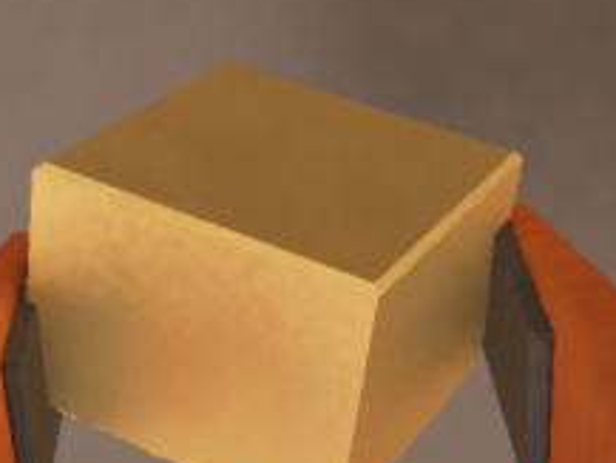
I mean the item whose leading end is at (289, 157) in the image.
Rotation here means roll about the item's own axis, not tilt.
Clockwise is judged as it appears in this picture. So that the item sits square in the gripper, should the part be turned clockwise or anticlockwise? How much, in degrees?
30° anticlockwise

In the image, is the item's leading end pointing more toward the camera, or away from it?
Toward

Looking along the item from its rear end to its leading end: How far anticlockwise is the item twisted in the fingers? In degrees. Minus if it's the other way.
30
